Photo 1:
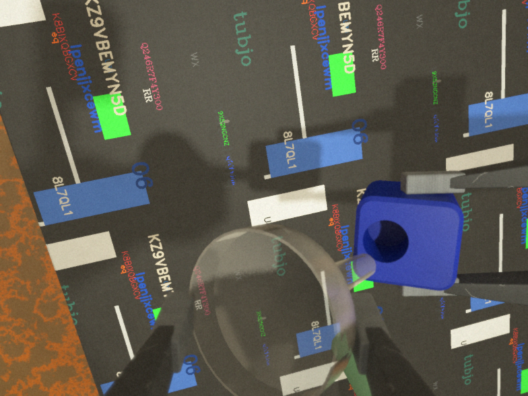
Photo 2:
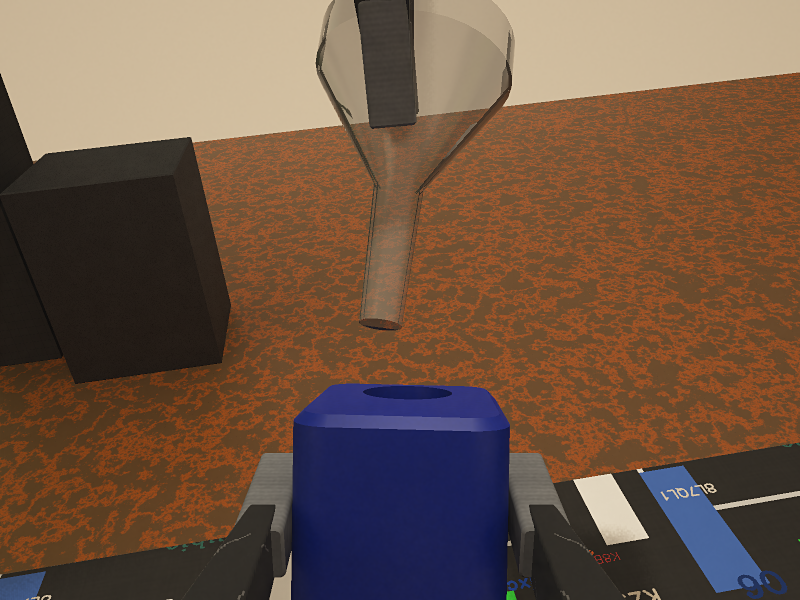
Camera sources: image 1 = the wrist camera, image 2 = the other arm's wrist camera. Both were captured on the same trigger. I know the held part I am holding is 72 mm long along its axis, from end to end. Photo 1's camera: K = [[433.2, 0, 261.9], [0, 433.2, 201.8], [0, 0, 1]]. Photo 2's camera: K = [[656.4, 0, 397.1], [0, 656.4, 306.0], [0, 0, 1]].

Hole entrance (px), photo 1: (385, 241)
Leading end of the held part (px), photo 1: (364, 265)
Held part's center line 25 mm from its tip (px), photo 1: (335, 279)
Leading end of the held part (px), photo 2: (380, 324)
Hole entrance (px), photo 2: (407, 392)
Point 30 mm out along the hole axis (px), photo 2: (409, 246)
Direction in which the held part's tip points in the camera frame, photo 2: [-0.12, 0.95, -0.28]
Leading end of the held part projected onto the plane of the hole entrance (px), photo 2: (379, 386)
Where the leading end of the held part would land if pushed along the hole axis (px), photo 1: (367, 254)
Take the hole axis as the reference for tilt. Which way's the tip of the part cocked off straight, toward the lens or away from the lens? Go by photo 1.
Away
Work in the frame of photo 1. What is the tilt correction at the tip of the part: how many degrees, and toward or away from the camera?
2.8° toward the camera
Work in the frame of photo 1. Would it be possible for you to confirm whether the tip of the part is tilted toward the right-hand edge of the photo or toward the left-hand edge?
It is tilted toward the right-hand edge.
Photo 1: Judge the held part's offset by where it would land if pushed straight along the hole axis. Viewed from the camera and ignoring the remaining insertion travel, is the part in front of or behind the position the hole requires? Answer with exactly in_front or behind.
behind
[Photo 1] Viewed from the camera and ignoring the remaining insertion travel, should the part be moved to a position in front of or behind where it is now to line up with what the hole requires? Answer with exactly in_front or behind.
in_front
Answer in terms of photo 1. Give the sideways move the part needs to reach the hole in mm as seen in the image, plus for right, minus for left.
+5.8 mm
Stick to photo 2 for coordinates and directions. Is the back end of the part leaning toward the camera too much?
No
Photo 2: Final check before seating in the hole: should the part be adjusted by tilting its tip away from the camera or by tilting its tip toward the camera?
It should be adjusted by tilting its tip 17.6° away from the camera.
